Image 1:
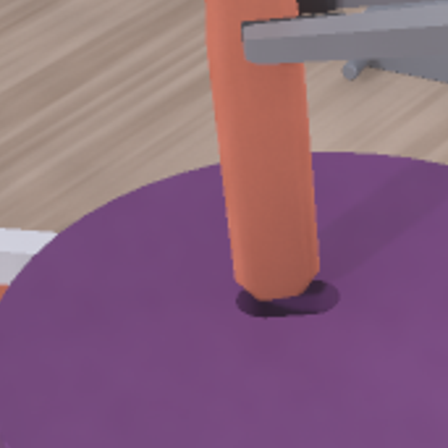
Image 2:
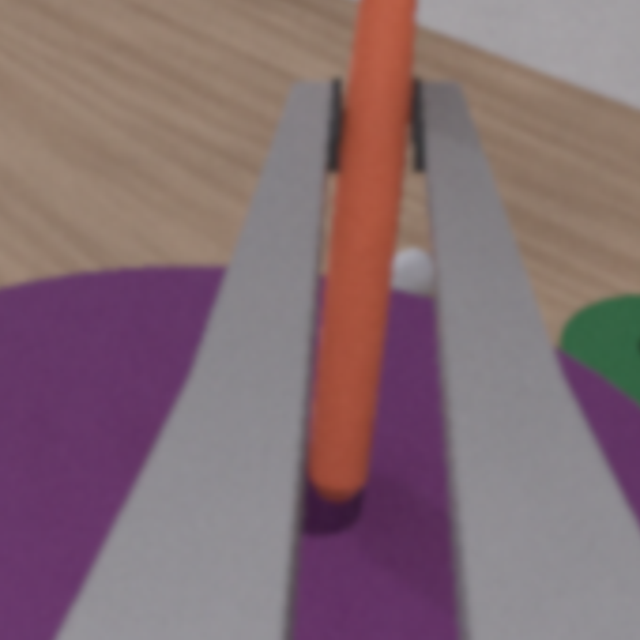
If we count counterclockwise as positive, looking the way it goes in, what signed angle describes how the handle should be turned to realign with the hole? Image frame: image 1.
-4°
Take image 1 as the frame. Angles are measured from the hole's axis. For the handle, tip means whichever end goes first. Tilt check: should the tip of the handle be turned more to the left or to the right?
left
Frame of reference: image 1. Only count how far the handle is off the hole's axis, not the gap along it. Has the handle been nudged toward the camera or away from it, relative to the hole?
Away from it
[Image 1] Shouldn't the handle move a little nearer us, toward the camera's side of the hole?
Yes
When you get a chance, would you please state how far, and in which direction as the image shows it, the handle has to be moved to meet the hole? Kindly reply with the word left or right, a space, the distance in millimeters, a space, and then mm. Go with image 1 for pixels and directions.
right 1.5 mm
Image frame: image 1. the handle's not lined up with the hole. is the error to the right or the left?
to the left
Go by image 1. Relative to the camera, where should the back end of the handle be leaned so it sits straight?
Toward the camera
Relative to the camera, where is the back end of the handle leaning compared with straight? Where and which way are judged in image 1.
Away from the camera
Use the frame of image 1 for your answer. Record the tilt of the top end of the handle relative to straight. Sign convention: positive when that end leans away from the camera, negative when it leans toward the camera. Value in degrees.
2°
